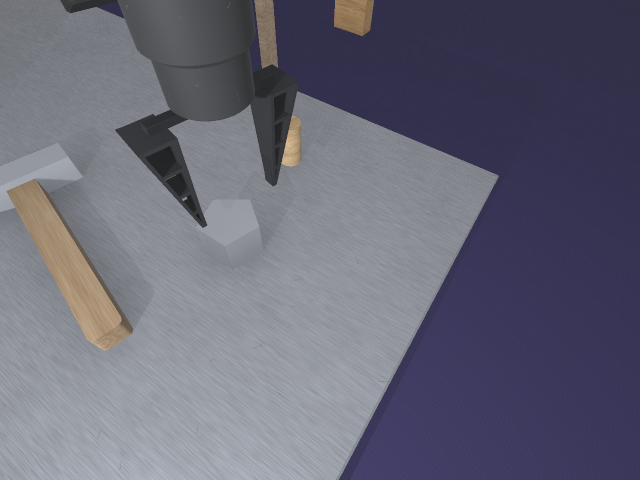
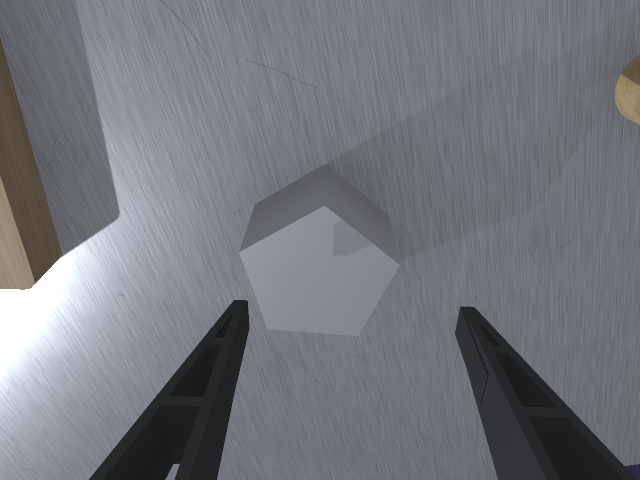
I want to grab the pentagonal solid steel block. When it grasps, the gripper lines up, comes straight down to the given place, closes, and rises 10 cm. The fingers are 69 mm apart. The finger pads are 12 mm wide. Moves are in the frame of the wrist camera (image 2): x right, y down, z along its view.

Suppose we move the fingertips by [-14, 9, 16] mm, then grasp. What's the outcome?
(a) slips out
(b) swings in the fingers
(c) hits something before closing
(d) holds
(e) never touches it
e

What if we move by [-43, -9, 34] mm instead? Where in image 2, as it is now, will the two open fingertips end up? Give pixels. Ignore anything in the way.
[152, 279] and [324, 284]

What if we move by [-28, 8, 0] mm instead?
[164, 337] and [372, 343]
